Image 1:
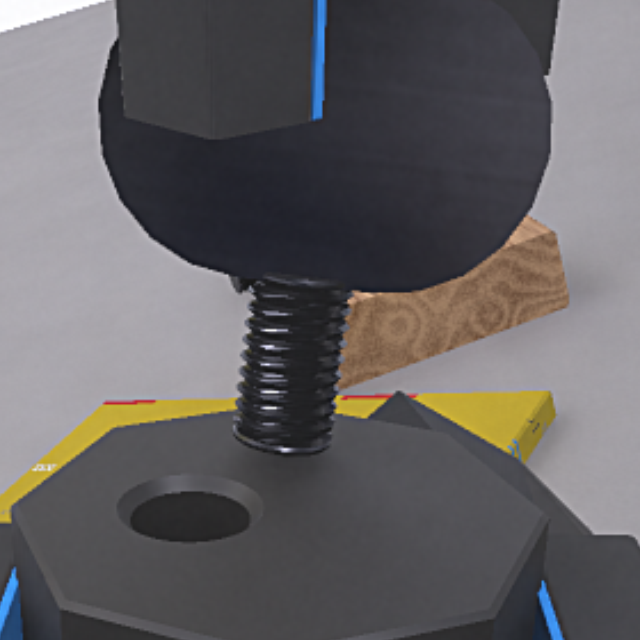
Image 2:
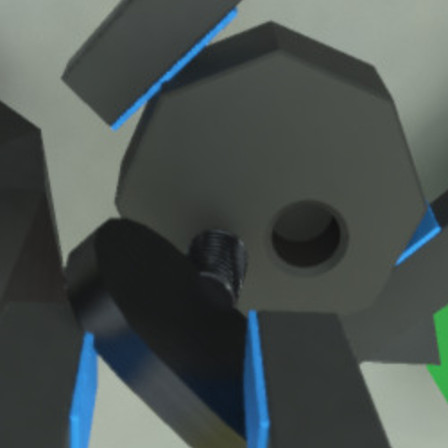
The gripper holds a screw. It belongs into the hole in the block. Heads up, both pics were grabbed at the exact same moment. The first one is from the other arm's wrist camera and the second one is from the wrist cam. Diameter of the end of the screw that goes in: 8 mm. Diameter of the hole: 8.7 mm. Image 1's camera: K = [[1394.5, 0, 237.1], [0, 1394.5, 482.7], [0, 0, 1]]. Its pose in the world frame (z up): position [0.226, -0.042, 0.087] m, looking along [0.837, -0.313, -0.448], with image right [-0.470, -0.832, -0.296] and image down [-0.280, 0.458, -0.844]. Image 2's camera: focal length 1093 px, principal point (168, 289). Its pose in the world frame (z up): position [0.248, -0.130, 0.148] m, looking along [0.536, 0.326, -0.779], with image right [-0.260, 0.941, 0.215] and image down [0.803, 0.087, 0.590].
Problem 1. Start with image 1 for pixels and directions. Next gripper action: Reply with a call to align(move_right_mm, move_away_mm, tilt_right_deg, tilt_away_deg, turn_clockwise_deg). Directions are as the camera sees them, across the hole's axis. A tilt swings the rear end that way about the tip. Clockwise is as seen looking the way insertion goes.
align(-6.8, -9.1, -6, -6, 0)
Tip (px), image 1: (281, 439)
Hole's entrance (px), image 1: (190, 506)
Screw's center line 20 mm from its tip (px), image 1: (316, 181)
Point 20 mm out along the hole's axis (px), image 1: (186, 237)
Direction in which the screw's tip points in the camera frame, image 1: [-0.12, 0.93, 0.35]
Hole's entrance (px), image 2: (306, 239)
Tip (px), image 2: (217, 256)
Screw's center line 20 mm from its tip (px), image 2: (194, 329)
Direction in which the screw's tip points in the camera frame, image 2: [0.17, -0.43, 0.89]
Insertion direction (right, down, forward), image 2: [0.02, -0.44, 0.90]
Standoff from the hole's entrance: 1.2 mm
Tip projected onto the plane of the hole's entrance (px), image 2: (217, 252)
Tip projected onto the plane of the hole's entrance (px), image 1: (280, 453)
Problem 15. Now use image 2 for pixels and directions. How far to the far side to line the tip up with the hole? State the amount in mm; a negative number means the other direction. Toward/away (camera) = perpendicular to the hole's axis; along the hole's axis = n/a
0.0
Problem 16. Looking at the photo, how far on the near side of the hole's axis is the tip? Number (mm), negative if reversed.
0.0
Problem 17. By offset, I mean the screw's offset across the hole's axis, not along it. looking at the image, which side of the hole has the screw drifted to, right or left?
left
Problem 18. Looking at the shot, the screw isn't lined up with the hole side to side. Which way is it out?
Left
